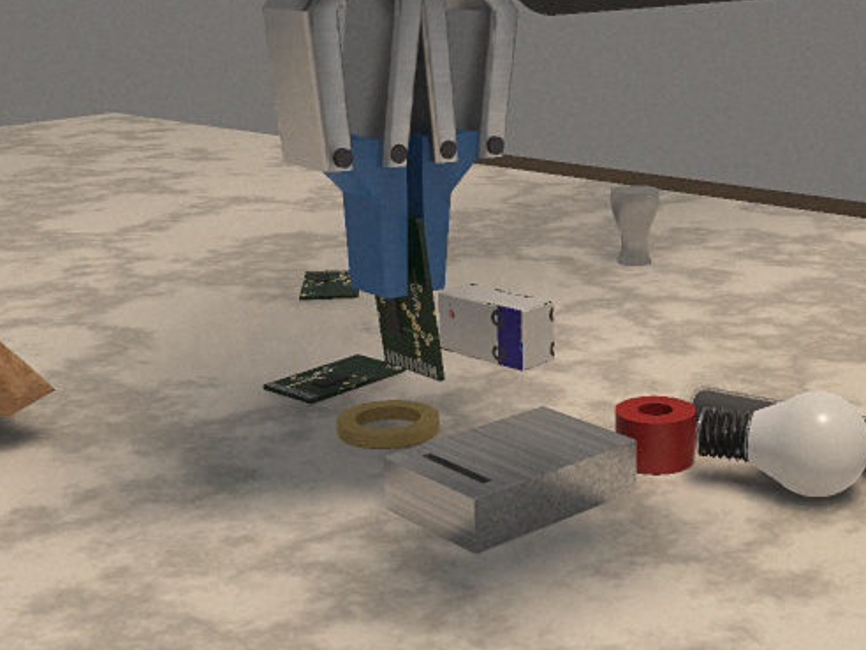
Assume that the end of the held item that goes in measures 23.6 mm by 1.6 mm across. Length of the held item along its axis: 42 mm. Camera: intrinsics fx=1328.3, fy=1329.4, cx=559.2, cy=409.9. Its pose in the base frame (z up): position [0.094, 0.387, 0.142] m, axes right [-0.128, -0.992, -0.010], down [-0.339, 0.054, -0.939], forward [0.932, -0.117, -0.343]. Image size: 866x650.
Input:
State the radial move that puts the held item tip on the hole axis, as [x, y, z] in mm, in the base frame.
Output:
[-18.0, -8.9, 0.0]
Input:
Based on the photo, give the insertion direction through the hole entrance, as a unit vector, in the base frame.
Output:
[0.00, 0.00, -1.00]
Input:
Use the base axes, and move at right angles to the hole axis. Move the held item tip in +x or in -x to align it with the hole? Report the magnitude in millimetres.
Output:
-x, 18 mm
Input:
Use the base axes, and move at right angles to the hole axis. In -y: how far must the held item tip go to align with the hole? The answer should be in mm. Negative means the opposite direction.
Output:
9
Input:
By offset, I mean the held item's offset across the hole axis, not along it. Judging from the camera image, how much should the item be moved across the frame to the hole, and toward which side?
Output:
9 mm toward the right
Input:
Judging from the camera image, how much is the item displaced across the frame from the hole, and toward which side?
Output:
9 mm toward the left
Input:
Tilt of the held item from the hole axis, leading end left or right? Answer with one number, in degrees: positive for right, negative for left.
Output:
5
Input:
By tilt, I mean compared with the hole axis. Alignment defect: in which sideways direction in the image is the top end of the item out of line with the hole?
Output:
Left
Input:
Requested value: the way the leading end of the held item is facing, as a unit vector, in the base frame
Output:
[0.05, -0.09, -0.99]
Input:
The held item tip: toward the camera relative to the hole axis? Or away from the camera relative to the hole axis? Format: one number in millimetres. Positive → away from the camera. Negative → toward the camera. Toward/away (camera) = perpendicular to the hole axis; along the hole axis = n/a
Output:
18
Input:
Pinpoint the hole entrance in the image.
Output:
(455,467)
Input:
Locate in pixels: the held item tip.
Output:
(414,371)
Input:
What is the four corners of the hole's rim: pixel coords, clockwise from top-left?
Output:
(421,455), (430,452), (492,480), (483,483)
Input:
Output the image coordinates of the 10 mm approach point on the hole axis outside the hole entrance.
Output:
(454,430)
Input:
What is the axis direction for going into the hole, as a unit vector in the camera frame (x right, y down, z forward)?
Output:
[0.01, 0.94, 0.34]
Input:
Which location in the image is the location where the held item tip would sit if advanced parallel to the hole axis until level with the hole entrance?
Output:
(418,443)
